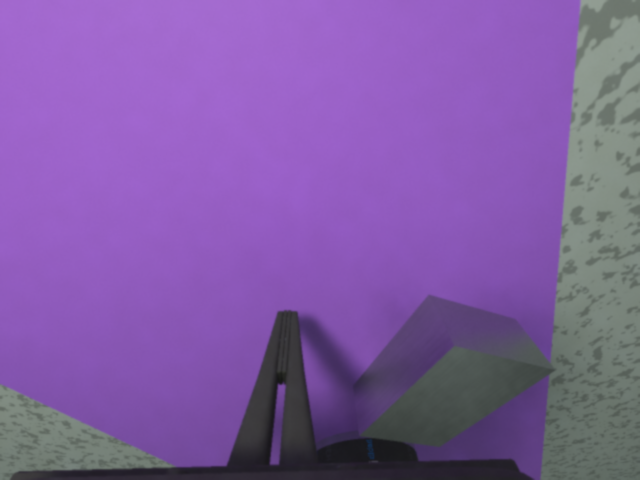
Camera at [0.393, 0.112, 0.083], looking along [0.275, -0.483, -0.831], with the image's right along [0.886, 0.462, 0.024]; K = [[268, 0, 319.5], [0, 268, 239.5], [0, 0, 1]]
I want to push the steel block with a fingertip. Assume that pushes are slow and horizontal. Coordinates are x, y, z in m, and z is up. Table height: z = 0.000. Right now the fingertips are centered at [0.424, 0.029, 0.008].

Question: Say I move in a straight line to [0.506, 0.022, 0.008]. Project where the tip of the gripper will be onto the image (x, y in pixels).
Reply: [431, 372]

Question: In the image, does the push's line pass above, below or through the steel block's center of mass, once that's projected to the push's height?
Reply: Through it

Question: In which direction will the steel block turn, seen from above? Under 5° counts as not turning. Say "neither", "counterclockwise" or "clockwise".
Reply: neither
